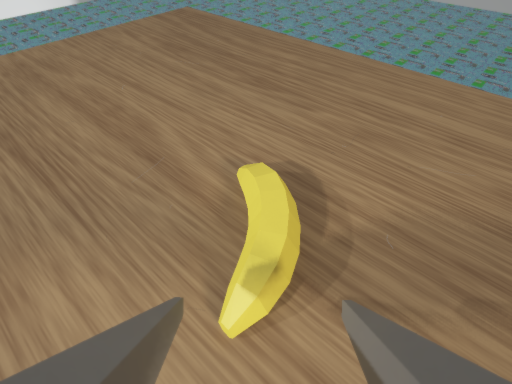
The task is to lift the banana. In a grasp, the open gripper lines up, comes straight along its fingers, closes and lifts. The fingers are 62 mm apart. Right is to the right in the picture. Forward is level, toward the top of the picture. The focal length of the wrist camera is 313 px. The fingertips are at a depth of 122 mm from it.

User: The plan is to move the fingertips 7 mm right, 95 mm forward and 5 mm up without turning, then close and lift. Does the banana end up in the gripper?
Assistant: No.

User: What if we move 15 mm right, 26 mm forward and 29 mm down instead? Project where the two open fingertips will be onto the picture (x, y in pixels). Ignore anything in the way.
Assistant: [230, 283] and [351, 285]

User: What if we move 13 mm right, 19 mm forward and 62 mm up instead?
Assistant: [200, 147] and [411, 148]

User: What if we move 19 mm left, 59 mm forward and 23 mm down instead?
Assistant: [174, 226] and [281, 227]

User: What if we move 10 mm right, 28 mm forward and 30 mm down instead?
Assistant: [221, 281] and [340, 283]
